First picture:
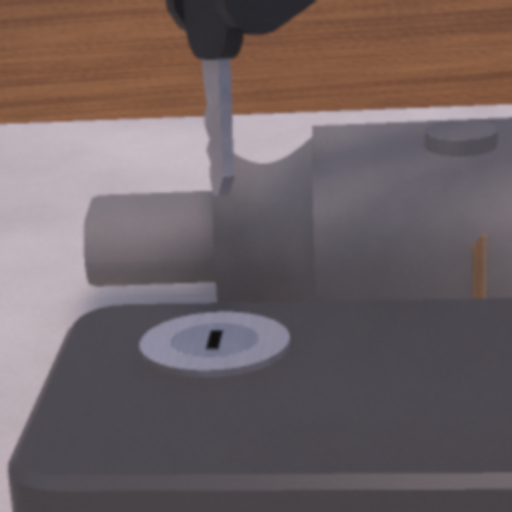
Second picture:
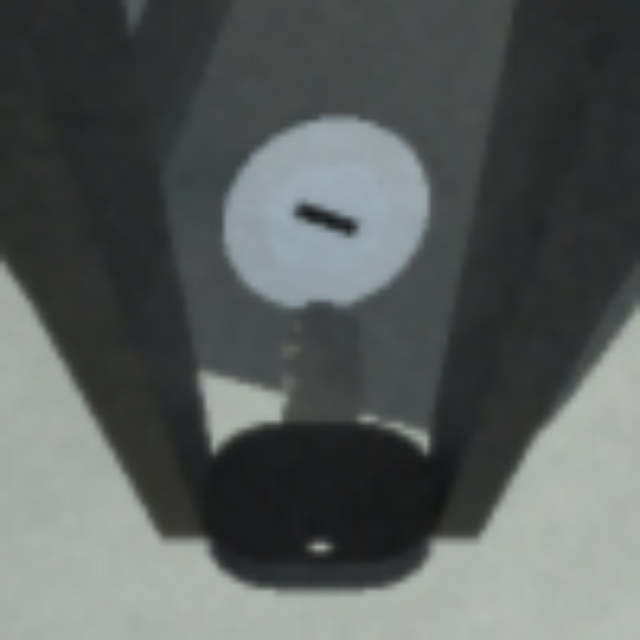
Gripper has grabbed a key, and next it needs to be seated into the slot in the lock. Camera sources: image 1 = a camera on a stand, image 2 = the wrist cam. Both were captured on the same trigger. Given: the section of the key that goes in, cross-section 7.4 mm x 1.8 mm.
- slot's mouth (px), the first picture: (214, 340)
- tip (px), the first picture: (221, 194)
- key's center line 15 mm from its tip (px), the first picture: (217, 93)
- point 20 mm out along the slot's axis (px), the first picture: (206, 214)
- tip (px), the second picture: (320, 310)
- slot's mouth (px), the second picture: (326, 219)
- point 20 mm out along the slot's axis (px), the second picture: (366, 333)
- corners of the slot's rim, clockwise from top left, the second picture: (299, 200), (361, 221), (353, 238), (291, 217)
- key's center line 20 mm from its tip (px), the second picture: (320, 434)
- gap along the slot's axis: 21 mm
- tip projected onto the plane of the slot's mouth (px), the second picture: (281, 188)
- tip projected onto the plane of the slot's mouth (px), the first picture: (228, 324)
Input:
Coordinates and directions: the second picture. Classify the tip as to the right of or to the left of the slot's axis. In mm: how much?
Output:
left, 4 mm
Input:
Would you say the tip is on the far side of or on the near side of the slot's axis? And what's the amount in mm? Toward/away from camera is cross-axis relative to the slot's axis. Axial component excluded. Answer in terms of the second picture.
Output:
near side, 5 mm
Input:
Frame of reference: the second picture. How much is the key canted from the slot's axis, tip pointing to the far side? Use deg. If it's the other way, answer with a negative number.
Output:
8.2
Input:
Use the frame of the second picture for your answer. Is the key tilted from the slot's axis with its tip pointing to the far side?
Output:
yes
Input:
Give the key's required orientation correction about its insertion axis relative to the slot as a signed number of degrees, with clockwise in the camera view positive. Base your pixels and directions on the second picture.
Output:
26.1°
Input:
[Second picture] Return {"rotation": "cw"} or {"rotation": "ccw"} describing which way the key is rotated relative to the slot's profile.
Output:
{"rotation": "ccw"}
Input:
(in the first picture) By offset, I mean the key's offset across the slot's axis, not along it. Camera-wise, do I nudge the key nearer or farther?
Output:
nearer
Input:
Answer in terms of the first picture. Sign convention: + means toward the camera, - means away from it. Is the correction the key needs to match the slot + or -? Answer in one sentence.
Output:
The correction is +.
